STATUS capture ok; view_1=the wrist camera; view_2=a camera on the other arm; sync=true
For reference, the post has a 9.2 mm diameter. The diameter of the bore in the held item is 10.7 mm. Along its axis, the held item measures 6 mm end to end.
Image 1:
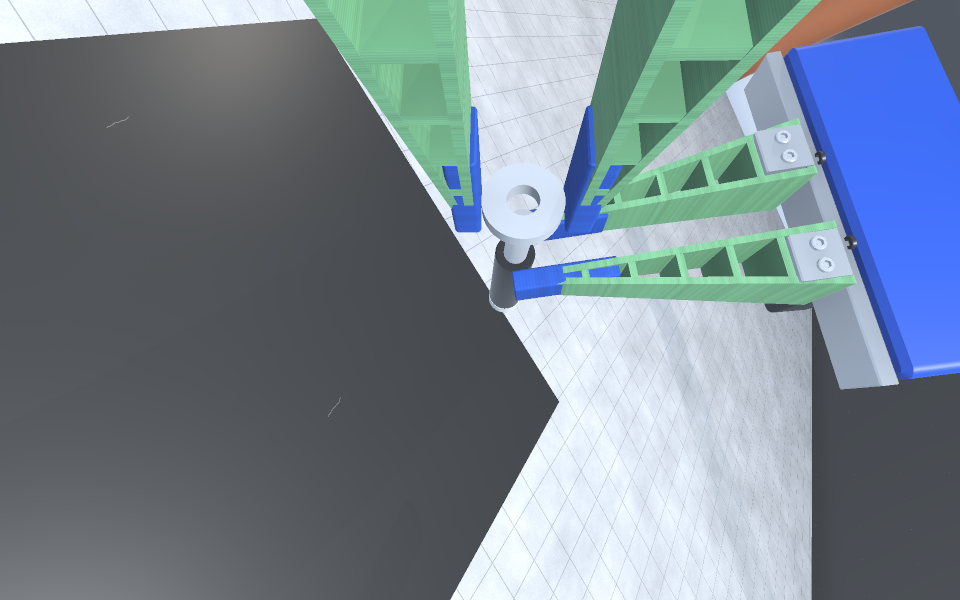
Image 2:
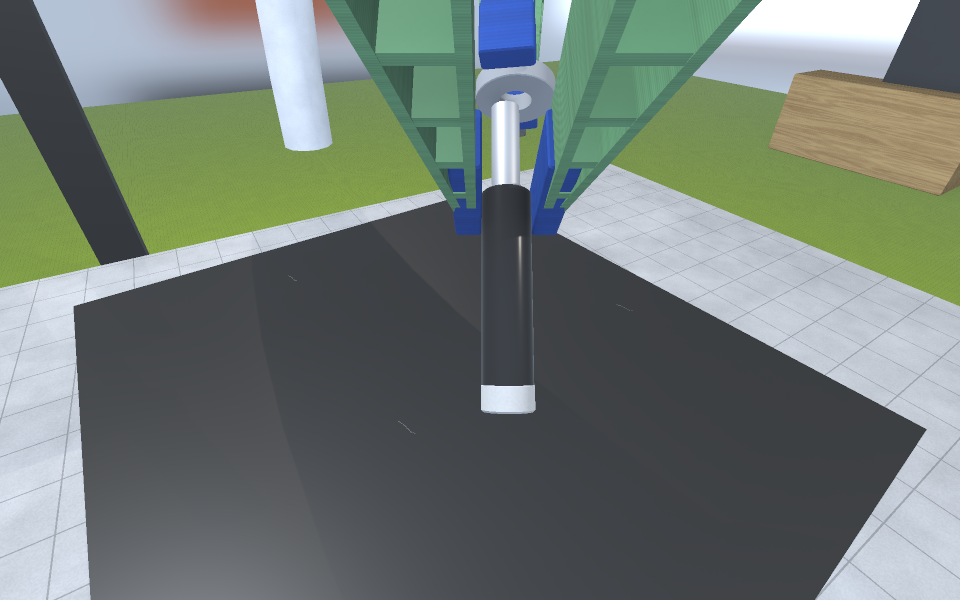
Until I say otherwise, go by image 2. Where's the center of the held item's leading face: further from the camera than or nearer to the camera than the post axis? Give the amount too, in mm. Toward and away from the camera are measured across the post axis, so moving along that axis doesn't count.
0 mm
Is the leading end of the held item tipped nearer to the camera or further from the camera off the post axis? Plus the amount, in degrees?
Nearer, 2.8 degrees
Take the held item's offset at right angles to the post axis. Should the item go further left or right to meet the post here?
left
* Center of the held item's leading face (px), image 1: [522, 208]
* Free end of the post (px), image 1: [523, 221]
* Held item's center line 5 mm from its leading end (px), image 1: [523, 201]
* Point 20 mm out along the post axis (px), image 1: [530, 192]
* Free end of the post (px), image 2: [505, 108]
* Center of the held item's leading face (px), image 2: [515, 101]
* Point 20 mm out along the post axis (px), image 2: [504, 54]
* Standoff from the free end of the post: 3 mm
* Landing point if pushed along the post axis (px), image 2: [515, 108]
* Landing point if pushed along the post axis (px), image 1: [521, 212]
